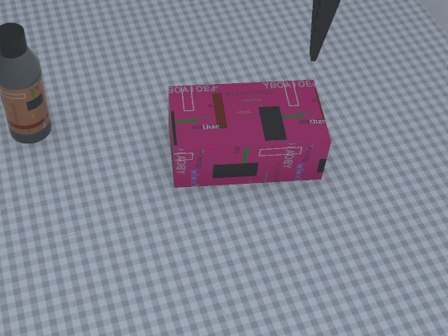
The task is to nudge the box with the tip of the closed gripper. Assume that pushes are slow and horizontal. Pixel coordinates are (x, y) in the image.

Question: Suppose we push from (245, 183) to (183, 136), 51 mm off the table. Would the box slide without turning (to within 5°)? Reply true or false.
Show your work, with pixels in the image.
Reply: In the image, it goes mostly left.
The center of mass is at (244, 132). Projected to the push's height, it's at (246, 118).
The push's line passes below the center of mass.
Pushing left, below the center of mass, turns it clockwise.
Answer: false
